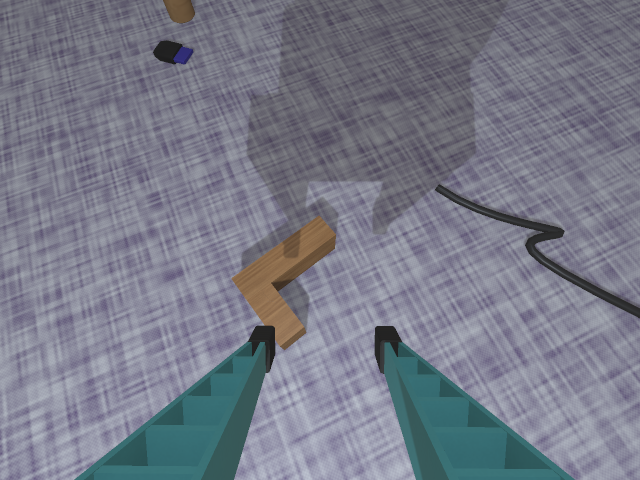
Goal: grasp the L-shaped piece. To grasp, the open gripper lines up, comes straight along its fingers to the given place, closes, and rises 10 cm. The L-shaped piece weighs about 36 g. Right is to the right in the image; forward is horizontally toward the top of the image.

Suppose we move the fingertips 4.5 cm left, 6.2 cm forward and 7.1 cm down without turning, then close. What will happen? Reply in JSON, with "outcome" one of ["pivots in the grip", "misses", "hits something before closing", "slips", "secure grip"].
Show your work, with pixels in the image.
Open fingertips: (229, 259) and (291, 259)
Their height above the table: 2.5 cm
Way in: a finger hits the L-shaped piece at (291, 267).
Answer: {"outcome": "hits something before closing"}

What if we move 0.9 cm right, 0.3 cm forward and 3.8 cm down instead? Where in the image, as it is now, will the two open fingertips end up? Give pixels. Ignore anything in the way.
(301, 342) and (381, 342)
